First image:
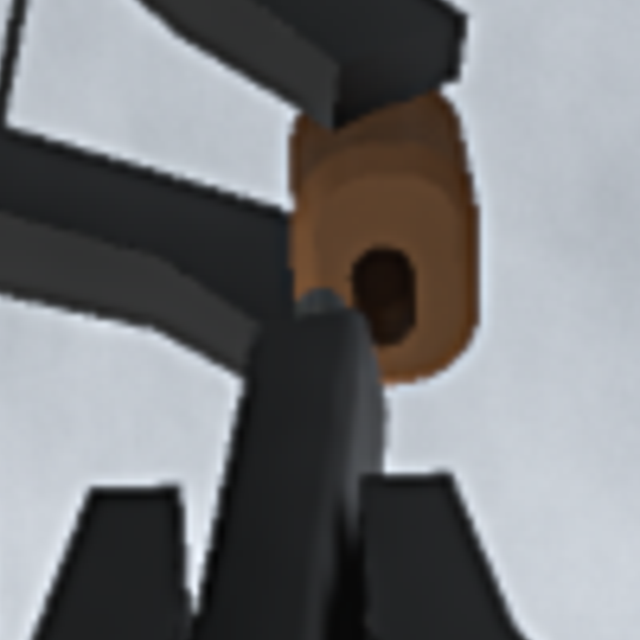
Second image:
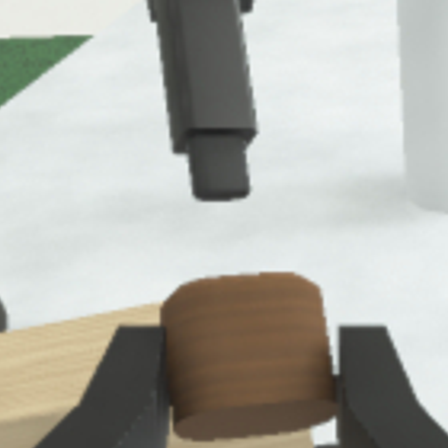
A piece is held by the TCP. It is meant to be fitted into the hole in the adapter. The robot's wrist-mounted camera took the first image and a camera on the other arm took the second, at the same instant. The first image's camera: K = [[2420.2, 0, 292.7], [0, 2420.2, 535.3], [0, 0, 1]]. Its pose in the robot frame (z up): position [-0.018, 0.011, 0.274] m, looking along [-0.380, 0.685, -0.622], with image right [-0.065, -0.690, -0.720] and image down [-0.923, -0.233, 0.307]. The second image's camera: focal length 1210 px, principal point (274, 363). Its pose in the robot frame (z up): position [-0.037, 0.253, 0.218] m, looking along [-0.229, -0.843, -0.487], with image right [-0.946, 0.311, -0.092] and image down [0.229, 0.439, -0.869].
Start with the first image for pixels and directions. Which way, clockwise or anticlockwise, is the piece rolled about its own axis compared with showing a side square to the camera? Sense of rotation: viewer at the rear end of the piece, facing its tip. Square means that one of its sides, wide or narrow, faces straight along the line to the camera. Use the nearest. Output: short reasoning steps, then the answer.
Across its tip, its midline runs from (300, 336) to (353, 327)
Square to the camera, that would run from (300, 328) to (353, 336)
So it's rolled about 20° anticlockwise
So: Anticlockwise
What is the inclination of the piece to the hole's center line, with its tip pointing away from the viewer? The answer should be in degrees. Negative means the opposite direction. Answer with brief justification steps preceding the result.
If it were straight, the piece would be seen about 26° from end-on
It's seen about 26° from end-on
Its rear end leans 26 - 26 = 0°
So: 0
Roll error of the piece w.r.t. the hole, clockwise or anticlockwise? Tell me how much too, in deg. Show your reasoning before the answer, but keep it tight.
Across its tip, its midline runs from (300, 336) to (353, 327)
Matched to the hole, that would run from (300, 332) to (353, 332)
So it's rolled about 10° anticlockwise
So: 10° anticlockwise
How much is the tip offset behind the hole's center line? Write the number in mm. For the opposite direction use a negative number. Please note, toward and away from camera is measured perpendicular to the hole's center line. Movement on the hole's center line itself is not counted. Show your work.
The first image: tip at (326, 332), hole at (383, 297)
The second image: tip at (222, 195), hole at (251, 288)
Let g be the gap along the axis, d the offset away from the first image's camera, and s the offset to the right in the first image
s ≈ -4.1 mm
In the first image it looks 1.9 mm out along the axis: 0.43 g + 0.9 d + 0.02 s = 1.9
In the second image it looks 11.2 mm out along the axis: 0.93 g - 0.08 d - 0.36 s = 11.2
Solving: g = 10.2 mm, d = -2.7 mm
So: -2.7
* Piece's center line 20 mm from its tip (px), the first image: (305, 478)
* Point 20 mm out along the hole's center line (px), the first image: (397, 432)
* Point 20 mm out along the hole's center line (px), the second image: (229, 138)
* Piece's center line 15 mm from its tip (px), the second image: (206, 77)
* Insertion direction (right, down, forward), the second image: [0.14, 0.94, -0.31]
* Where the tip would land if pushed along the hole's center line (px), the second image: (233, 276)
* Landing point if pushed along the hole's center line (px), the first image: (323, 267)
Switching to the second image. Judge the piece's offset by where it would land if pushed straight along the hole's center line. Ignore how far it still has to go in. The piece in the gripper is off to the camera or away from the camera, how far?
To the camera, 4.6 mm.
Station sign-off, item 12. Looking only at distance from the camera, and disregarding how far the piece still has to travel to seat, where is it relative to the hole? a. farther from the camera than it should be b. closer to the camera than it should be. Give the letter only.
b
